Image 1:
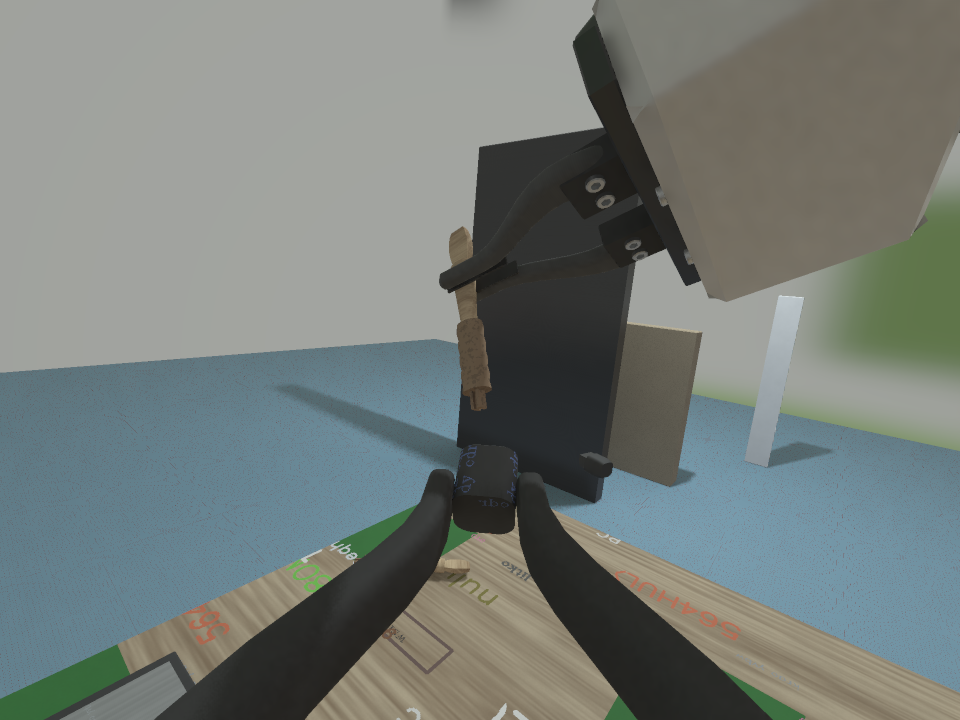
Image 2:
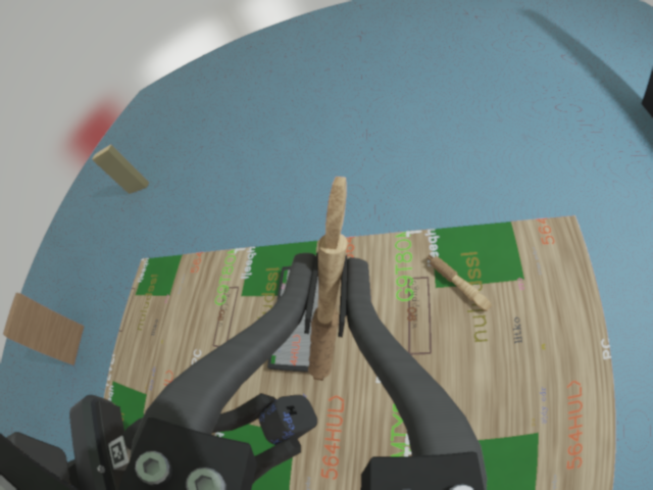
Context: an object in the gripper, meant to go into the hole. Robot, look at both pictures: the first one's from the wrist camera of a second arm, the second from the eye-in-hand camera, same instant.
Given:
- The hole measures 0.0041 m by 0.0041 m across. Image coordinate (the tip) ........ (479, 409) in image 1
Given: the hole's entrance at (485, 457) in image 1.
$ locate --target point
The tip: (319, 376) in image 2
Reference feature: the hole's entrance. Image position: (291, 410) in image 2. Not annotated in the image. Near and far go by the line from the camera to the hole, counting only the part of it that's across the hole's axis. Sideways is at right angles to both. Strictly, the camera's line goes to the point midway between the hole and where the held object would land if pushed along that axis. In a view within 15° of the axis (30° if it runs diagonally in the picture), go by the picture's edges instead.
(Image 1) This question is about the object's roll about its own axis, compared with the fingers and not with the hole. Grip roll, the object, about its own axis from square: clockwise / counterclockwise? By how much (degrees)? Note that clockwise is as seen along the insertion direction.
Hard to tell from this view: probably between 16° clockwise and 14° counterclockwise. I'd look again from closer, or from another side.

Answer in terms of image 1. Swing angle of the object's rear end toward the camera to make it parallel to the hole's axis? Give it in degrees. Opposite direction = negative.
-26

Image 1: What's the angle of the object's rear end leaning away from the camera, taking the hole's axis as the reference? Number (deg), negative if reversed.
-26

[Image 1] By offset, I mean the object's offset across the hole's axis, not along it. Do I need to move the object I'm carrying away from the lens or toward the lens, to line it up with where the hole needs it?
I need to move it toward the lens.

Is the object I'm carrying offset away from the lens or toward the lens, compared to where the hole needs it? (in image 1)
It's offset away from the lens.

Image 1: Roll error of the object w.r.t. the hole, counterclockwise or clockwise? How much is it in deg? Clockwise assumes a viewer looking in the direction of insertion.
Hard to tell from this view: probably between 60° clockwise and 31° clockwise. I'd look again from closer, or from another side.
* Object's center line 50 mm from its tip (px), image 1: (464, 282)
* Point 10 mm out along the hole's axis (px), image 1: (488, 431)
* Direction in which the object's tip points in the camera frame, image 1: [0.11, 0.91, -0.39]
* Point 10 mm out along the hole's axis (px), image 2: (304, 399)
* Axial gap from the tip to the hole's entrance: 21 mm
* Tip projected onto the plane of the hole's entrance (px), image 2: (291, 400)
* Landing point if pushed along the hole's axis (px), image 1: (470, 460)

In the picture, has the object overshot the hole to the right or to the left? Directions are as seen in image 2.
It has overshot to the left.

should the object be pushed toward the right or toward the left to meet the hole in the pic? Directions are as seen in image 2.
toward the right
